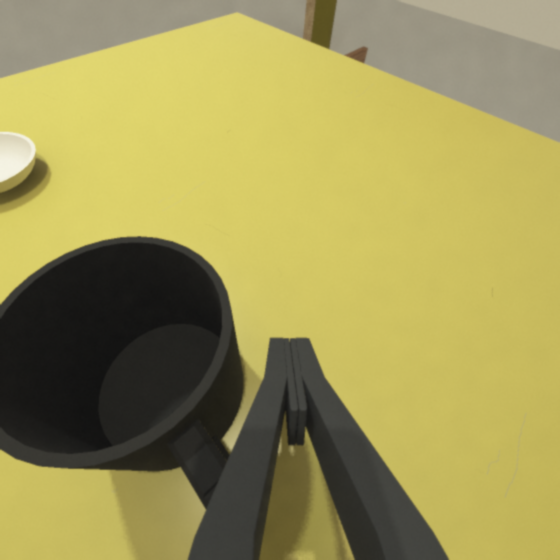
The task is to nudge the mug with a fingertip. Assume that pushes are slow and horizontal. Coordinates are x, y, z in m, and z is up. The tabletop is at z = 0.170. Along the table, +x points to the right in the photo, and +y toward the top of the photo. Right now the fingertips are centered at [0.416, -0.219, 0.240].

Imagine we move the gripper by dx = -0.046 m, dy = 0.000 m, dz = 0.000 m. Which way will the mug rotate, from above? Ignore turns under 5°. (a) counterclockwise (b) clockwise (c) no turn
c

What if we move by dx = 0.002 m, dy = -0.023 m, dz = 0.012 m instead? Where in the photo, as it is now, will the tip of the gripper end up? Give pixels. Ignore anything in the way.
[297, 406]

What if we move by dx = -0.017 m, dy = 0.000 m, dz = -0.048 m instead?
[250, 382]

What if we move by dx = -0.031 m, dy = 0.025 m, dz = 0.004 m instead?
[217, 294]

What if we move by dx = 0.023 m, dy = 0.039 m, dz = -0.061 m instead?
[316, 328]

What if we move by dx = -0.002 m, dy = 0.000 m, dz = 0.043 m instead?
[294, 301]

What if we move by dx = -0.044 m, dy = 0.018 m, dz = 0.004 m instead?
[184, 306]

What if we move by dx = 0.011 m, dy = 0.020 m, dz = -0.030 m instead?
[305, 336]

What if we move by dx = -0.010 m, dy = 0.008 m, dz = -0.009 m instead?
[265, 342]
